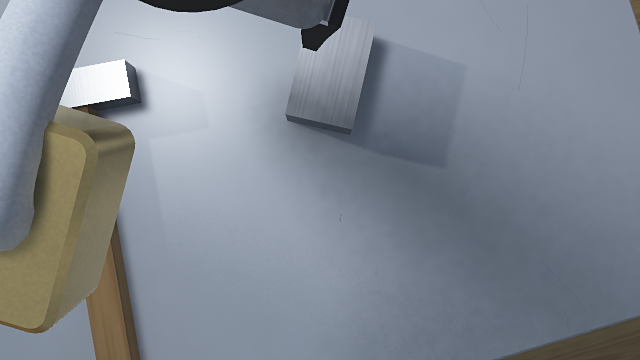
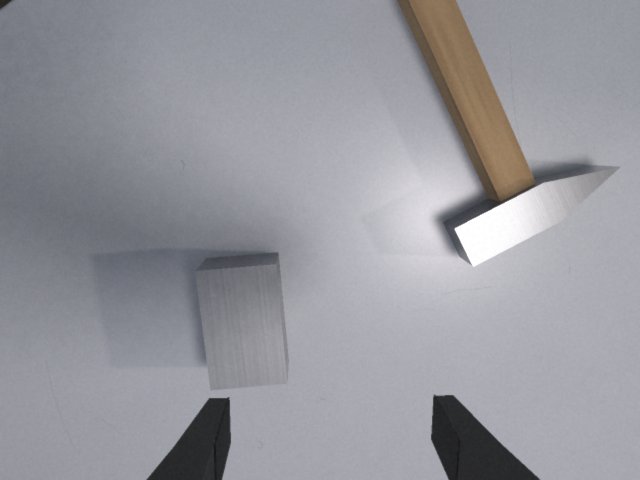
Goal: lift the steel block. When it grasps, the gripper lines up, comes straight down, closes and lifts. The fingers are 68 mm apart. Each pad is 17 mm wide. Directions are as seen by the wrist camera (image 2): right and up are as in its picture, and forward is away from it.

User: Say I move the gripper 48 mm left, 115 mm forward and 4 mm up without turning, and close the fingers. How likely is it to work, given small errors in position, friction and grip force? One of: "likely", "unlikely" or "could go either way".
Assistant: could go either way

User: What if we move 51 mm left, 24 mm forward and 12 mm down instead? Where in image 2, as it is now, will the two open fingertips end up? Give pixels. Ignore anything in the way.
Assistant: [108, 427] and [286, 424]

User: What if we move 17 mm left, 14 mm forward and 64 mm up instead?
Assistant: [191, 228] and [377, 228]

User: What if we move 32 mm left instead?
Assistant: [133, 419] and [336, 417]

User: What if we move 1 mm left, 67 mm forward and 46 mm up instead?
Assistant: [254, 270] and [398, 269]

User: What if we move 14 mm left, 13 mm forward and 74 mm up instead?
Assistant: [198, 202] and [386, 203]

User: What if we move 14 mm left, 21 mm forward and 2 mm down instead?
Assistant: [204, 403] and [383, 401]

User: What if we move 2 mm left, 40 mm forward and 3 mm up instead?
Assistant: [242, 377] and [405, 376]
